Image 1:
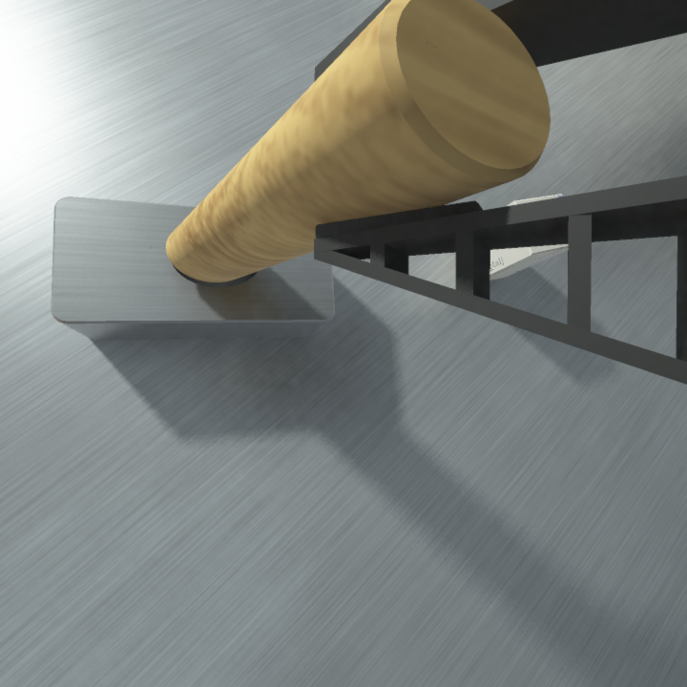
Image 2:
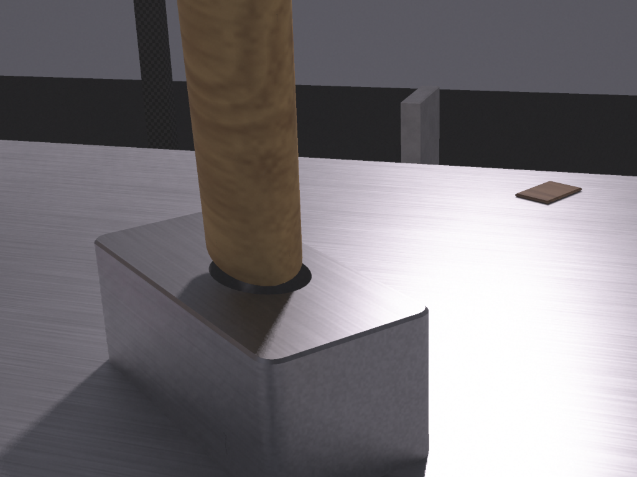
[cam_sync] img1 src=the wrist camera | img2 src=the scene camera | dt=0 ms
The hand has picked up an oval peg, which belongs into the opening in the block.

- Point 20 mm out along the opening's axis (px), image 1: (217, 236)
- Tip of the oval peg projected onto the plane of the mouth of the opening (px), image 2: (254, 268)
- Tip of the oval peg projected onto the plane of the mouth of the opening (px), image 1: (210, 257)
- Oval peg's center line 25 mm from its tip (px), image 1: (233, 239)
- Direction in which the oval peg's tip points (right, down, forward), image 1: [-0.55, -0.01, 0.83]
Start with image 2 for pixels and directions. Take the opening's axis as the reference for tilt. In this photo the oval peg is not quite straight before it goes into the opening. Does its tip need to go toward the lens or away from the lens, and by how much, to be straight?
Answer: Toward the lens, 18°
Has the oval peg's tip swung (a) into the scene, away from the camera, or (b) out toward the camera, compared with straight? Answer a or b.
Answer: a
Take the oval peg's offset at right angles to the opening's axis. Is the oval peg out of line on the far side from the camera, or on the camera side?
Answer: On the far side from the camera, 2 mm.
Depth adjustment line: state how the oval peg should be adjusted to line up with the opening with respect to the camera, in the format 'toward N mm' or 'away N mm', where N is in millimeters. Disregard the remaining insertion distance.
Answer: toward 2 mm
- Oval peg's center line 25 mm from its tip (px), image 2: (246, 168)
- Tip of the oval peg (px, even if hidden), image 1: (210, 253)
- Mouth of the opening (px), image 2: (259, 271)
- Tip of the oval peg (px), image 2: (253, 252)
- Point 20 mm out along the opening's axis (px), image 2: (254, 193)
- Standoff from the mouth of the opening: 4 mm
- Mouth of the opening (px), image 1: (217, 257)
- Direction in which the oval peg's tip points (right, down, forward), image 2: [0.03, 0.78, 0.62]
